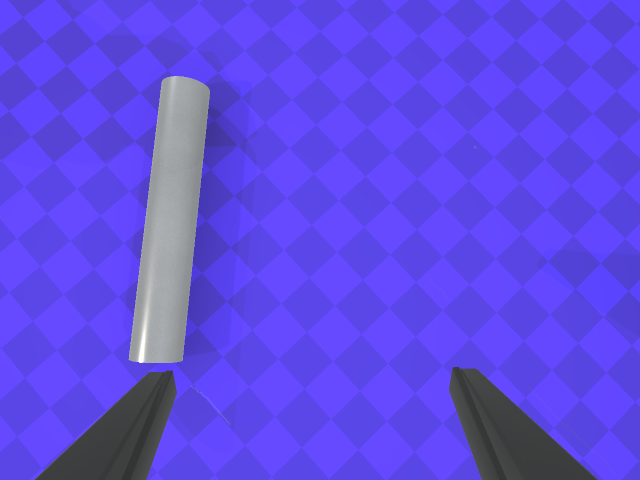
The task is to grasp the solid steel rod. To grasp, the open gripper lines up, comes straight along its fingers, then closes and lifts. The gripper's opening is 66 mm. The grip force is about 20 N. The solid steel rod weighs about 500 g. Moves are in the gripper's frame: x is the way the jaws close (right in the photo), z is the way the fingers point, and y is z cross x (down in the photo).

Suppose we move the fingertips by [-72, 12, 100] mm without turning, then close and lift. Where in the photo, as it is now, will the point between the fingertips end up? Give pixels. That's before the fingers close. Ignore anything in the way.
[151, 239]

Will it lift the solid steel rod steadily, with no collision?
No

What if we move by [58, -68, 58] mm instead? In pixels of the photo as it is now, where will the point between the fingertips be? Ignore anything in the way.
[511, 56]

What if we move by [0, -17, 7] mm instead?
[312, 304]
